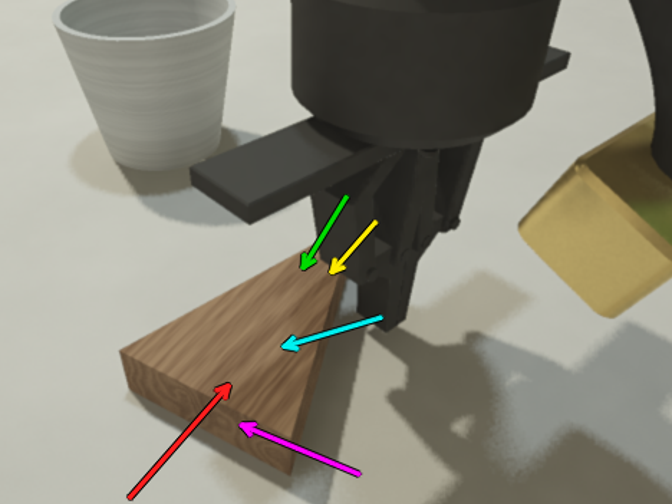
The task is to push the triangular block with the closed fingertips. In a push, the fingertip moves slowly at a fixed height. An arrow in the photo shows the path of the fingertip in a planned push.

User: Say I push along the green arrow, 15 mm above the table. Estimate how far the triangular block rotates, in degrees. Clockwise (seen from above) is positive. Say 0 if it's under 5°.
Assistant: 12
